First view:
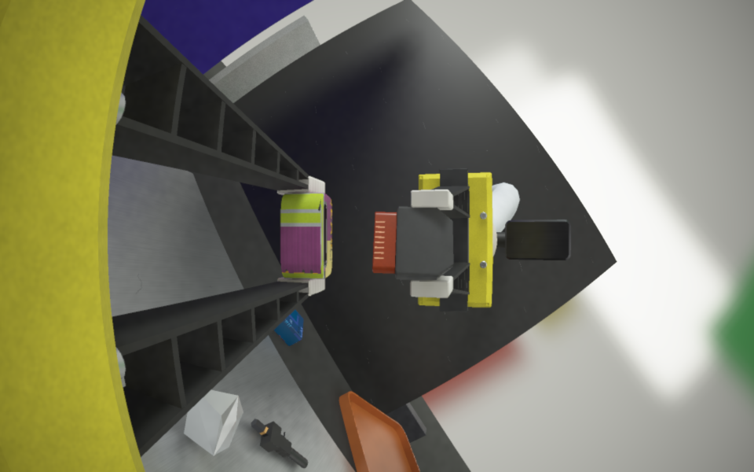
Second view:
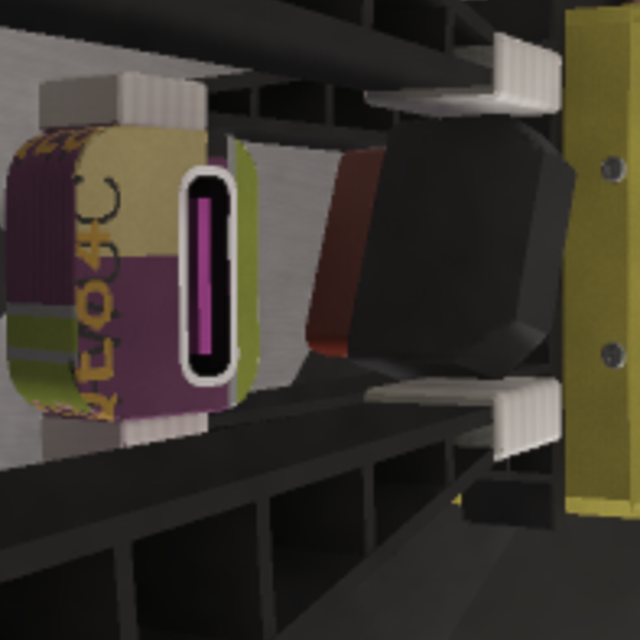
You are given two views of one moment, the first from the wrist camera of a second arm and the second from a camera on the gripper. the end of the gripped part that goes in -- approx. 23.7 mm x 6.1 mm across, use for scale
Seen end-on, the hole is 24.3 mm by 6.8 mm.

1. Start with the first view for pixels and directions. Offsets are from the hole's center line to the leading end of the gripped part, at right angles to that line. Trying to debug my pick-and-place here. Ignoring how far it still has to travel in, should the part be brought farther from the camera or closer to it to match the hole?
Farther
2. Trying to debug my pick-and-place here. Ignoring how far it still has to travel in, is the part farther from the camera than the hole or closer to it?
Closer
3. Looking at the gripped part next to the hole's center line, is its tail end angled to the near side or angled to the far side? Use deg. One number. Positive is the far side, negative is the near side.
-1
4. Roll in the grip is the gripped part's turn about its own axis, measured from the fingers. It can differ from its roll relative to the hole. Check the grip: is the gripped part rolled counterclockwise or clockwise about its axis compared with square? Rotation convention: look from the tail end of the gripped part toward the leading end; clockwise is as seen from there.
Clockwise
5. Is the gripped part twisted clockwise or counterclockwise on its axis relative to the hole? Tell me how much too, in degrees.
18 degrees clockwise
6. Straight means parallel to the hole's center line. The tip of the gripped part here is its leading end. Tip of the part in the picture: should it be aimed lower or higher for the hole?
lower
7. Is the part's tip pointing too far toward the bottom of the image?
No
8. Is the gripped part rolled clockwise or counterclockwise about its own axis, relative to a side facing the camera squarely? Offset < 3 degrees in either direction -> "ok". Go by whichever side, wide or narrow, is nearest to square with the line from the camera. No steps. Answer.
Clockwise
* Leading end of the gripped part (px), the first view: (374, 241)
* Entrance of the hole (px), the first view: (325, 234)
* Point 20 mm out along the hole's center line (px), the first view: (375, 234)
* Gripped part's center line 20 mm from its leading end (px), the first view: (425, 243)
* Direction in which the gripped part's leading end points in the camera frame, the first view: [-1.00, -0.03, 0.04]
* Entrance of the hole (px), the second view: (208, 276)
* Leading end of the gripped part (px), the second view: (338, 252)
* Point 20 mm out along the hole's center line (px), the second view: (316, 278)
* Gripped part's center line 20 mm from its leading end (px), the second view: (470, 246)
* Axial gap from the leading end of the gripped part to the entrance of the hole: 19.6 mm
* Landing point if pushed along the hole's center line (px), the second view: (232, 252)
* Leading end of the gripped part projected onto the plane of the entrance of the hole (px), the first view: (323, 241)
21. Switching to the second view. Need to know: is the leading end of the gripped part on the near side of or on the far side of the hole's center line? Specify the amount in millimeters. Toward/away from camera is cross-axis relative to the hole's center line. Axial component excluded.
3.8 mm to the far side
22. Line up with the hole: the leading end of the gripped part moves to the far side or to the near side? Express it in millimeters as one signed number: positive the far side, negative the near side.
-3.8
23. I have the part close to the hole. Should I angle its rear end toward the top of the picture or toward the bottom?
Bottom
